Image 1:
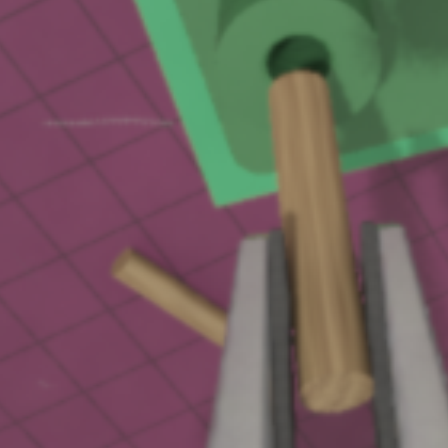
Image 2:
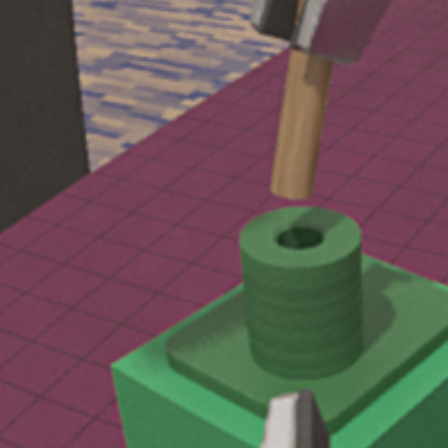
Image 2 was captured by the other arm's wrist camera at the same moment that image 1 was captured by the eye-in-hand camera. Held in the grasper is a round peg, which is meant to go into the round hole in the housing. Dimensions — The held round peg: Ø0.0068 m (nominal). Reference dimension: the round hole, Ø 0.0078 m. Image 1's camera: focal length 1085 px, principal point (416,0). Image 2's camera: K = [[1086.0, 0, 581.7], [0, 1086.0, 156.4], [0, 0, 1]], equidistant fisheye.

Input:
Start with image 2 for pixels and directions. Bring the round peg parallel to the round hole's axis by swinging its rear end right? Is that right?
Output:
No

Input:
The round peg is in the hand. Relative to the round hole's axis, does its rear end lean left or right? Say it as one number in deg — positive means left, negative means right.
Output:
-11

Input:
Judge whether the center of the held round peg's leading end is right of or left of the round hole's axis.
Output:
Left

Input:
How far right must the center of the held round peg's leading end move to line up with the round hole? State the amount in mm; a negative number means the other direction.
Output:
1.0

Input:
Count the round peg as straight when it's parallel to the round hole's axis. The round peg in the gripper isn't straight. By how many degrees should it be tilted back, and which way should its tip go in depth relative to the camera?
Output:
11°, tip away from the camera

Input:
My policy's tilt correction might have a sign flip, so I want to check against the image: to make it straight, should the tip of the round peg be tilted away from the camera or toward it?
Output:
The tip should be tilted away from the camera.

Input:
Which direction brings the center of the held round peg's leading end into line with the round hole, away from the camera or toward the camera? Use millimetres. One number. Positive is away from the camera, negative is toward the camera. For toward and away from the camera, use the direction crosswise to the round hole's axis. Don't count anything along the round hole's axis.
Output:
1.1

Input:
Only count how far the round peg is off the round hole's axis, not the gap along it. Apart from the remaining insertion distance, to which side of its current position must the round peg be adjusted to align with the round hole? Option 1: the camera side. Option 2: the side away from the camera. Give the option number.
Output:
2

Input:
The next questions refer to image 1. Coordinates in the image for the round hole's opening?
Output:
(299,66)

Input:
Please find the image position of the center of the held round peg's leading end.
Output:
(298,93)

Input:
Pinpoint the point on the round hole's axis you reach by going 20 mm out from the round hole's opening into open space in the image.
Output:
(306,163)

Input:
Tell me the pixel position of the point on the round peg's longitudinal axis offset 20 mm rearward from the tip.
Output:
(317,238)

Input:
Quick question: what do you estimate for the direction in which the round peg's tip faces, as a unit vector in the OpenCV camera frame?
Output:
[-0.17, -0.66, 0.73]

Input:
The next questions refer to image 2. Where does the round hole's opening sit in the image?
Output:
(300,235)

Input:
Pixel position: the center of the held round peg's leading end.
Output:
(291,192)

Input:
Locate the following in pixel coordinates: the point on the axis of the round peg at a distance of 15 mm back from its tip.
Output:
(305,99)

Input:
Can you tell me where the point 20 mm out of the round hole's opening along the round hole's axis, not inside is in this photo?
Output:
(295,121)

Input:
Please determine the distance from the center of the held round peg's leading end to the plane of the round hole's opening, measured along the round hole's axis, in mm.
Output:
8.4

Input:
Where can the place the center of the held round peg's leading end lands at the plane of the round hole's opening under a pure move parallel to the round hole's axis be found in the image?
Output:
(293,239)

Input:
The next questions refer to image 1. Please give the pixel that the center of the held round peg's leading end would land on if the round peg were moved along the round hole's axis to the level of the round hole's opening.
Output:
(296,56)

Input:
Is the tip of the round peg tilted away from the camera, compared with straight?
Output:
No

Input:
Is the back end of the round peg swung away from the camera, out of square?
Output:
Yes
